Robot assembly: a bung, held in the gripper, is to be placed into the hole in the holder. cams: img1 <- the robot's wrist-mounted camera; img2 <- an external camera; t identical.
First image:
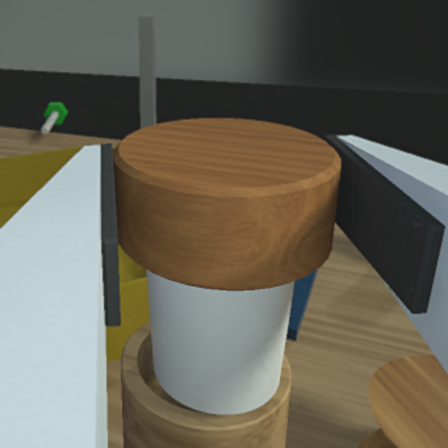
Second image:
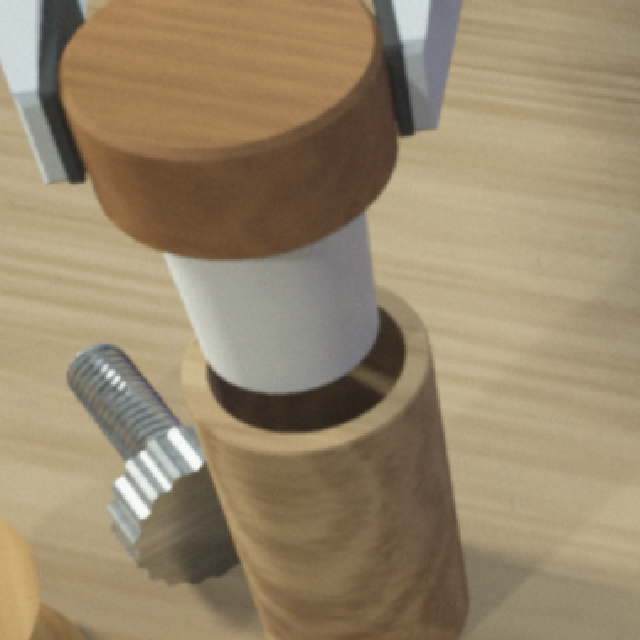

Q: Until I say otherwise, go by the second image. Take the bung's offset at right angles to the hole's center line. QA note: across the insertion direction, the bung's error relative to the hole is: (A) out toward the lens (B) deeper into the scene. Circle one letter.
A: B
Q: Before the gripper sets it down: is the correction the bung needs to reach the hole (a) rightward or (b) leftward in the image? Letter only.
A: a
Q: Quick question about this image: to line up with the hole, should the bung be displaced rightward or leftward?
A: It should be displaced rightward.
